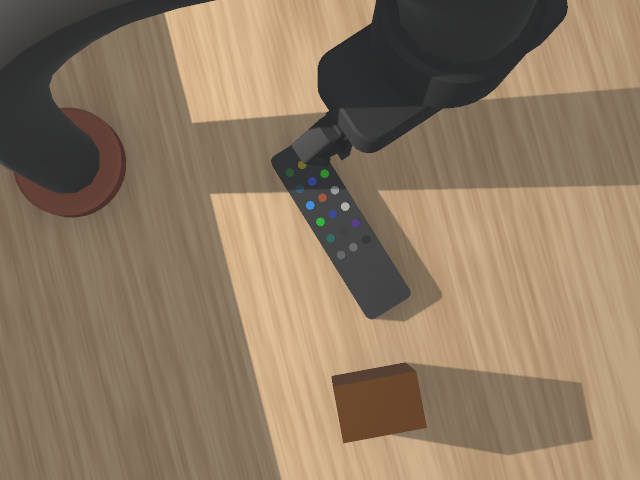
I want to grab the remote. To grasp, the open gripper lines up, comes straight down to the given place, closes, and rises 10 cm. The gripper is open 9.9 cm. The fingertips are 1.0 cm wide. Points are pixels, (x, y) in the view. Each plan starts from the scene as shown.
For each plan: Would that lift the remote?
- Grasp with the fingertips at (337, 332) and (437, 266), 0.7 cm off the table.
Yes
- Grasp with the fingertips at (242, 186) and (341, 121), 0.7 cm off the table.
Yes
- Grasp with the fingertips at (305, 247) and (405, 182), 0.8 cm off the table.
Yes
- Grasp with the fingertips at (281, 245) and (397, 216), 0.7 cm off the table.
Yes
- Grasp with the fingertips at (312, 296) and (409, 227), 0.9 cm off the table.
Yes
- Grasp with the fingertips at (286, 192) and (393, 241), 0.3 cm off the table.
No
